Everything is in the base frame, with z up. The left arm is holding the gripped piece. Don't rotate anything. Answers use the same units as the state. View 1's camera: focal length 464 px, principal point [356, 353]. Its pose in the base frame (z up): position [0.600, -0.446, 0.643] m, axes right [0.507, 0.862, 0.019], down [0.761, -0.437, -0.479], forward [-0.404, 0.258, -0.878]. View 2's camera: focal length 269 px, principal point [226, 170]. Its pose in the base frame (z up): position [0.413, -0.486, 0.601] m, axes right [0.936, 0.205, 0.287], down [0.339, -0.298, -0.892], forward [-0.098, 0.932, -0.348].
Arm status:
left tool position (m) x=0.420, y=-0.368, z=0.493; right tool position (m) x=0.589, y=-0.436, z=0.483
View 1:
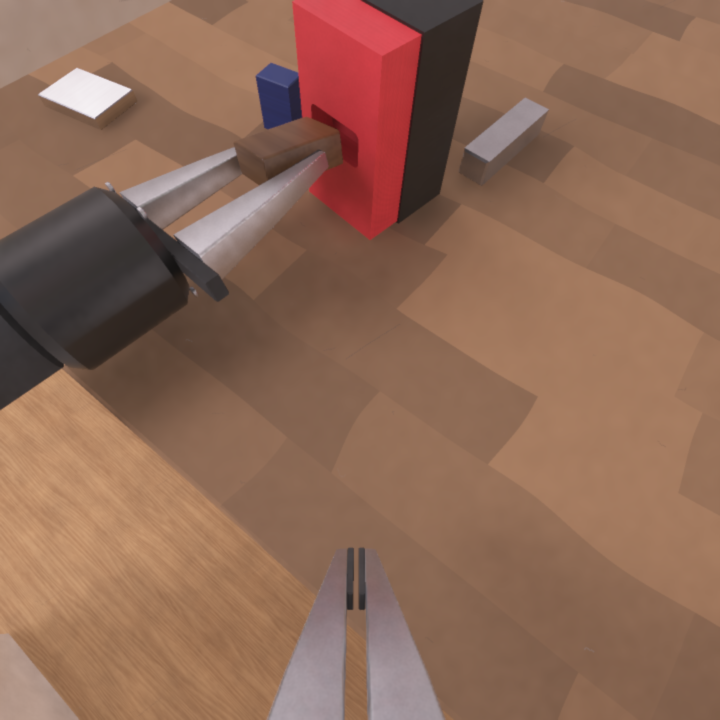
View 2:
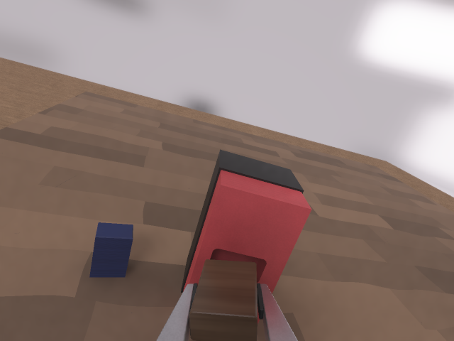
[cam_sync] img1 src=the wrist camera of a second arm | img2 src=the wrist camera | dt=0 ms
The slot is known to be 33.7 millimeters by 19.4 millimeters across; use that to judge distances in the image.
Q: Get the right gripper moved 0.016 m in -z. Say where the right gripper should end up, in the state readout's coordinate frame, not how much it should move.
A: x=0.589, y=-0.436, z=0.467
